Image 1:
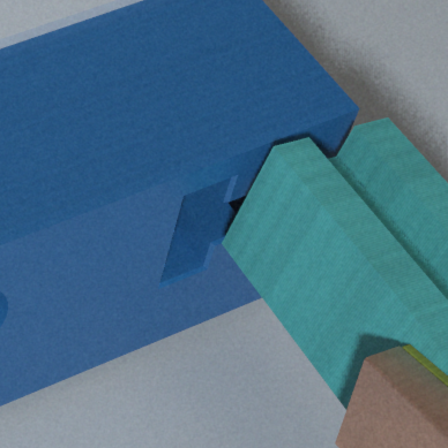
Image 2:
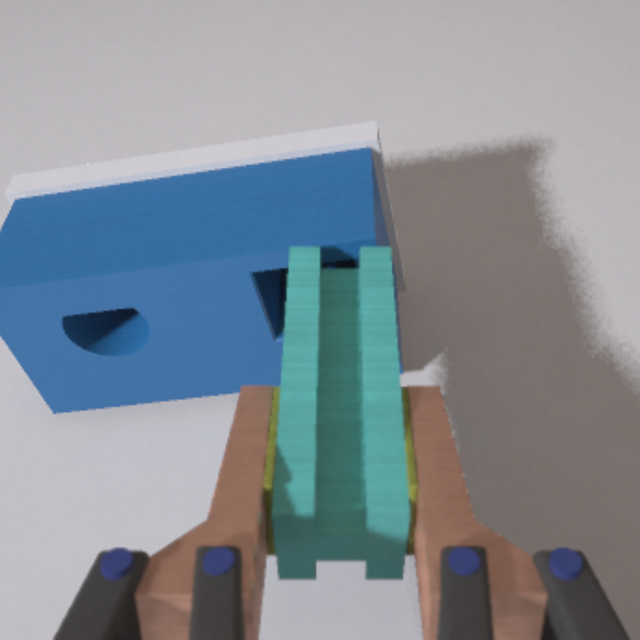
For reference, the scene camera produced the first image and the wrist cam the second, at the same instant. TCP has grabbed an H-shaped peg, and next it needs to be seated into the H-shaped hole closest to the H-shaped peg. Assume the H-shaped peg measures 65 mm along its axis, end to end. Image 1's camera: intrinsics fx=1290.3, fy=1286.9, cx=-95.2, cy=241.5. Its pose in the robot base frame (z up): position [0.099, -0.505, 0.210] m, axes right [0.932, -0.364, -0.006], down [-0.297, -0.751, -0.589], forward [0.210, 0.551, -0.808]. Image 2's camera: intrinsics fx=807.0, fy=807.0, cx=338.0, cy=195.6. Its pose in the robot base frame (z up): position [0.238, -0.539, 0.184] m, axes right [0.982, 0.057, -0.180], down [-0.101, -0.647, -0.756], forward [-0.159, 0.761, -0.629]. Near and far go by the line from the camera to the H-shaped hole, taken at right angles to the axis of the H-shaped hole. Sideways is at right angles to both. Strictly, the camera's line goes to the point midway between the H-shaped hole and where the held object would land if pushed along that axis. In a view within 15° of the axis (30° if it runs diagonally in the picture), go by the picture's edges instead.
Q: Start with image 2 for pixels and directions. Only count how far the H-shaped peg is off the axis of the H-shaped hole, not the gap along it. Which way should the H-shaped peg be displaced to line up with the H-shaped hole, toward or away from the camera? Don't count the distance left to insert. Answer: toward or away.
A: away
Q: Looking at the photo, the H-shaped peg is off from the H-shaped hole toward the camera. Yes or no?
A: Yes
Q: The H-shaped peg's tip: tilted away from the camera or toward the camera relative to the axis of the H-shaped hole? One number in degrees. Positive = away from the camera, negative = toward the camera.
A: 0
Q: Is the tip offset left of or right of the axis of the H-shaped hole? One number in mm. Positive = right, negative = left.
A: 6.5
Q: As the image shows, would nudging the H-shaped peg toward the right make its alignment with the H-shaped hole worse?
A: Yes
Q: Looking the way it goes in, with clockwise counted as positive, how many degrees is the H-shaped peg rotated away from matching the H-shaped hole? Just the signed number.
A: +10
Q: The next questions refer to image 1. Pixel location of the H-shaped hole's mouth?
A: (237, 218)
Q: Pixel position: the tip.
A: (303, 181)
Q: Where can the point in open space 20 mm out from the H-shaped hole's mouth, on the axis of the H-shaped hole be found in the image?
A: (307, 309)
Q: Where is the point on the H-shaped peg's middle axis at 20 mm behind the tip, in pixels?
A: (378, 273)
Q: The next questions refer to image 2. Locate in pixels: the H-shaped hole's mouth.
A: (313, 302)
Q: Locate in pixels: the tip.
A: (340, 282)
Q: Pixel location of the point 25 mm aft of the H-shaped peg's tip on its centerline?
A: (340, 366)
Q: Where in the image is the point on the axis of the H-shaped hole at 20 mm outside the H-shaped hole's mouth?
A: (311, 366)
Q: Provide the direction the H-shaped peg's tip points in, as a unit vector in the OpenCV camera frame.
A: [0.00, -0.64, 0.77]
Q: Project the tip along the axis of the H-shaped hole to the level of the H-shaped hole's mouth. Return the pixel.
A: (340, 273)
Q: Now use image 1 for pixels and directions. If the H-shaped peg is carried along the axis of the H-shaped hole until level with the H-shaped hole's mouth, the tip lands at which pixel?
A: (292, 168)
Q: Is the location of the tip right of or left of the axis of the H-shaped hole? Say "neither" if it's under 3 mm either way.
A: Right
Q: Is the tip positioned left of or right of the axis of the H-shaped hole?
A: Right
